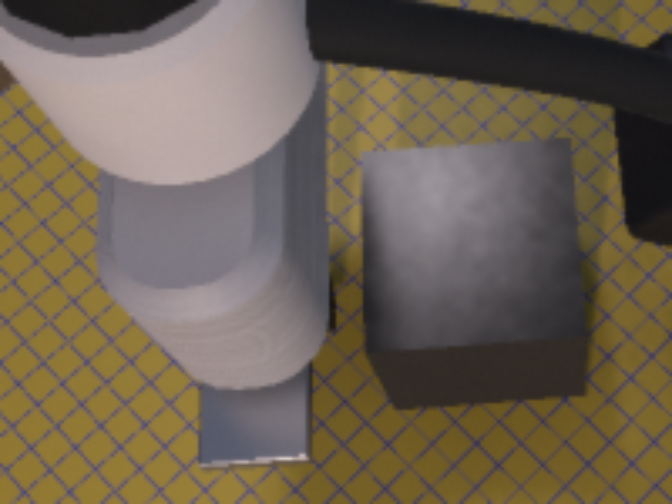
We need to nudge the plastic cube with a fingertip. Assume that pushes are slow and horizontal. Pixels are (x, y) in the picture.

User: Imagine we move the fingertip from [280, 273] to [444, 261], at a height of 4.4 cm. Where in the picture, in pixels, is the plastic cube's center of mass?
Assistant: [479, 279]

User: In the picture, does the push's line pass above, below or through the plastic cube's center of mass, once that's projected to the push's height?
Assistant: Through it

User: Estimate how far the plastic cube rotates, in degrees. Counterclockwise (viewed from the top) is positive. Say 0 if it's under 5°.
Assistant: 0
